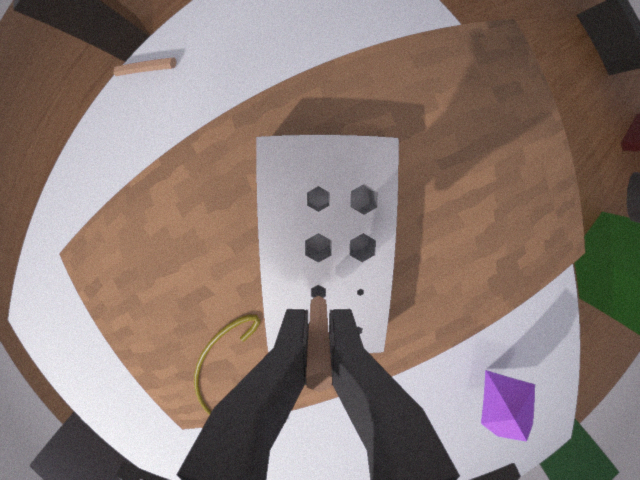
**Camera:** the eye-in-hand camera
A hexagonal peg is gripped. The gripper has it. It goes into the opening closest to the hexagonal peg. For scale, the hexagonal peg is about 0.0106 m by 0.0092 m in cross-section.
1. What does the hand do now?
It's lined up and straight, so slide it straight in.
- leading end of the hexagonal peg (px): [318, 303]
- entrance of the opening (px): [318, 292]
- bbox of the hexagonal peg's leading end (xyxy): [310, 296, 326, 311]
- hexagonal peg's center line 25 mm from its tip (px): [318, 326]
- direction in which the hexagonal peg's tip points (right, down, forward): [-0.01, -0.23, 0.97]
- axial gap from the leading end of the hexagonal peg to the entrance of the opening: 15.5 mm
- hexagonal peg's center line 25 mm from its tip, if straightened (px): [318, 326]
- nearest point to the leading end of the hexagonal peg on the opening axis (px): [318, 303]
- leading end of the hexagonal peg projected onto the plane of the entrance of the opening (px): [318, 292]
